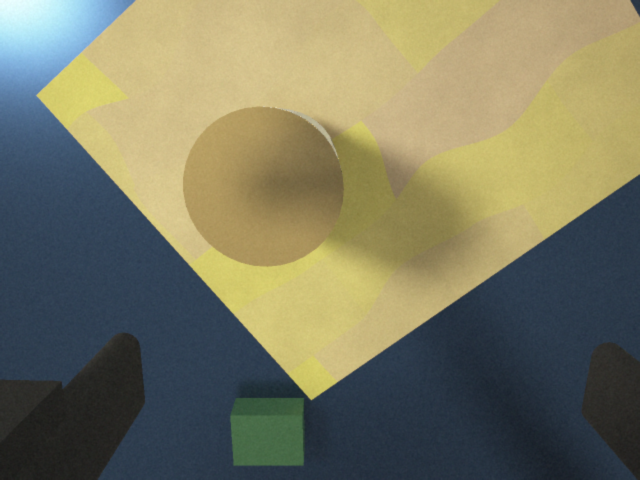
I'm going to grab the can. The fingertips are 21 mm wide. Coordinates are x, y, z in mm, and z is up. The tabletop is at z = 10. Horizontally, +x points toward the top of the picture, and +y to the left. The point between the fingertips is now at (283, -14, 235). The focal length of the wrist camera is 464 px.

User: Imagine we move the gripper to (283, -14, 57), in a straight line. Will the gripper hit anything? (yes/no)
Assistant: yes

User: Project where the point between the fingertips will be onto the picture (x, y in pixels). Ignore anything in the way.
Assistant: (339, 215)

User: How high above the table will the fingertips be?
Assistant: 47 mm

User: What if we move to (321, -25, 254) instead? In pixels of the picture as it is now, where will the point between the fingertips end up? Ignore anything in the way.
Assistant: (439, 236)

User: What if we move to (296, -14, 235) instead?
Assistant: (364, 319)
